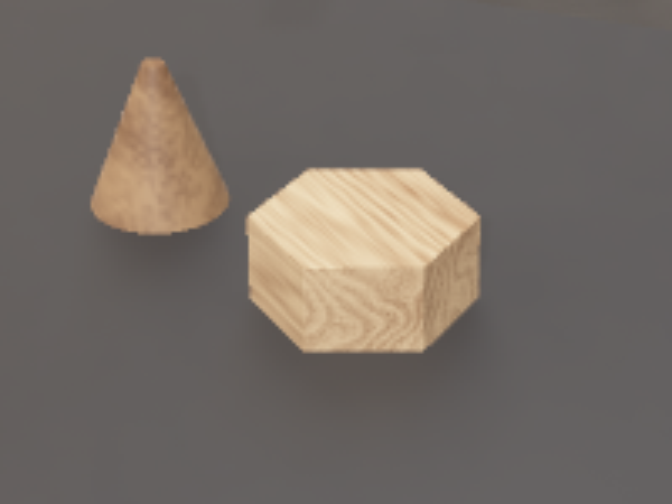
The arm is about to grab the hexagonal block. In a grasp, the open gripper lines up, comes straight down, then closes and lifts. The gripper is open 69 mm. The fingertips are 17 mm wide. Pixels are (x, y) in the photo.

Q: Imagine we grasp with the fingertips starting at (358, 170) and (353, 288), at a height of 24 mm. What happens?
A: It's held firmly, and lifts cleanly.
